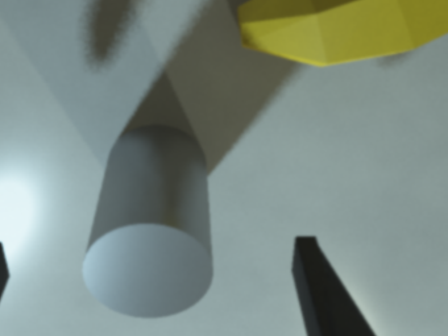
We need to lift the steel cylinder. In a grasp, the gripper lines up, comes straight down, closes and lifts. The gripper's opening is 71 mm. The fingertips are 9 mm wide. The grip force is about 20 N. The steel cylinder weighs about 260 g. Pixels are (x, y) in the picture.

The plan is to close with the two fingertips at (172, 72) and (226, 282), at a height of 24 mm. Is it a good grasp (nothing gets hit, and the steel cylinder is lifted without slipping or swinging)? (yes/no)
no
